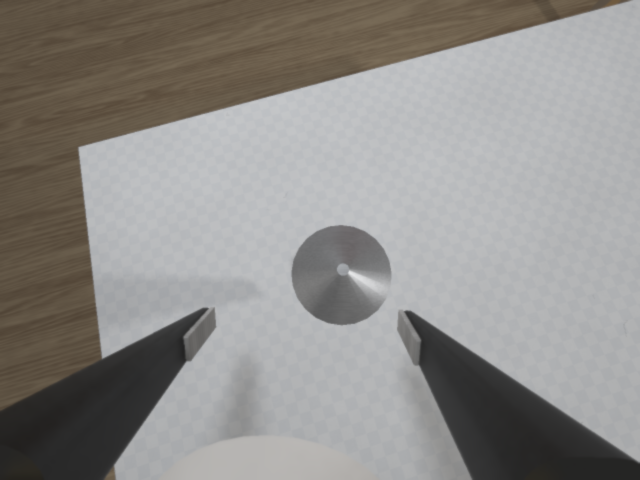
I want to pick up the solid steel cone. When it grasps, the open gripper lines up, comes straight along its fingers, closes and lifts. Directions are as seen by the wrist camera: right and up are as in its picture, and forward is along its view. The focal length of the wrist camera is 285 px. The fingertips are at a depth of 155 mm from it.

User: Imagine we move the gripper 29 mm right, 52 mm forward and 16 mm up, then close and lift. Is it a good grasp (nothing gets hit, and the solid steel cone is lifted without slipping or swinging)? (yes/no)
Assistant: no

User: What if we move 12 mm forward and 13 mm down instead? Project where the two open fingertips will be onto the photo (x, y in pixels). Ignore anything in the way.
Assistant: (223, 333) and (392, 335)
